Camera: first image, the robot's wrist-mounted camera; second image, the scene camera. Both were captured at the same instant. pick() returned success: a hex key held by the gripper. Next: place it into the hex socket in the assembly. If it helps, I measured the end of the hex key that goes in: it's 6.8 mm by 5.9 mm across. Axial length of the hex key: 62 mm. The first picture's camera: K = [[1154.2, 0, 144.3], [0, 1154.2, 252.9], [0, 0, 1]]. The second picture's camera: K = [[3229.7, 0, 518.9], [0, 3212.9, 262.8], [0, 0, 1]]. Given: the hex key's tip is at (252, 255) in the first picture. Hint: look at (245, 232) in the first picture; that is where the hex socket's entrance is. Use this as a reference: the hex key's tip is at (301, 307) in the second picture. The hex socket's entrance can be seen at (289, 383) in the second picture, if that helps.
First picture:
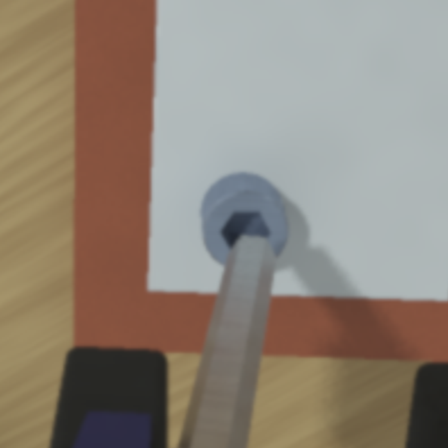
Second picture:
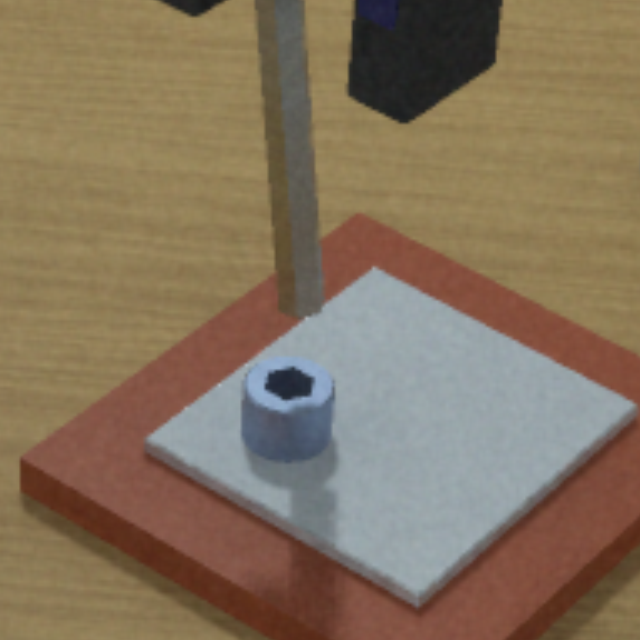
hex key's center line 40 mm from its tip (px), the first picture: (223, 392)
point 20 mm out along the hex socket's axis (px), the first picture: (254, 285)
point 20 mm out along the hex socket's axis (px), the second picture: (297, 272)
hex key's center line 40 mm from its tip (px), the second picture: (283, 57)
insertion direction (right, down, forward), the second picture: [-0.10, 0.79, 0.61]
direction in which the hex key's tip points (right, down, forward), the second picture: [0.02, 0.84, 0.54]
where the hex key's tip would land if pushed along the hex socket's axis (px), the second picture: (296, 378)
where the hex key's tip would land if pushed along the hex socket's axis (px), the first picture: (246, 222)
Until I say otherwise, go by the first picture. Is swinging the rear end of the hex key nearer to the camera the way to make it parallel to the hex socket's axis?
no
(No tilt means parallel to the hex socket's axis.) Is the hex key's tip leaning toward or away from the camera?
It's leaning away from the camera.
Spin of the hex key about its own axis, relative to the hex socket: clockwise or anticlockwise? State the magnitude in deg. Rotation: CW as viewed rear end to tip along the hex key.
clockwise, 0.7 degrees
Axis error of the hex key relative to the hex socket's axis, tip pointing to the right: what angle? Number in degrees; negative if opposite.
8.1
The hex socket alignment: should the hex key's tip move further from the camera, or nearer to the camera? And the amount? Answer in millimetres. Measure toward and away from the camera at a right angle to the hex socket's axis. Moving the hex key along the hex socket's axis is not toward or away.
further, 1.5 mm
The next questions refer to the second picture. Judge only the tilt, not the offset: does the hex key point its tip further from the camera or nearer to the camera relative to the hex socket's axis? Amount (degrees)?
nearer, 4.8 degrees
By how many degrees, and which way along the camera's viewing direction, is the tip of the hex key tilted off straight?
4.8° toward the camera
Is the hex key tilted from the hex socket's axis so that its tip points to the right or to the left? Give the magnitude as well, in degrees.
right, 6.7 degrees
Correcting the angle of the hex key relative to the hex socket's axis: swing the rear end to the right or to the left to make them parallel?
right
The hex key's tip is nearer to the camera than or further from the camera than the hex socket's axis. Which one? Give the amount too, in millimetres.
further, 1.2 mm
